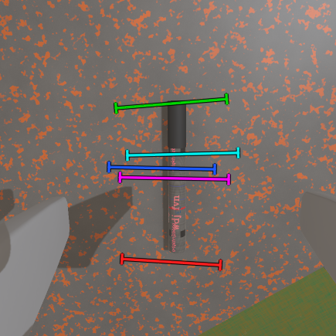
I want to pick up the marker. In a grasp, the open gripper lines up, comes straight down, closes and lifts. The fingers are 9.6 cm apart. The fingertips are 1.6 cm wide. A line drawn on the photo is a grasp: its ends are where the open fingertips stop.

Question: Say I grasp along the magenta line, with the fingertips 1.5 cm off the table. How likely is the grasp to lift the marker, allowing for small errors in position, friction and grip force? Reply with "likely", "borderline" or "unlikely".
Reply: unlikely
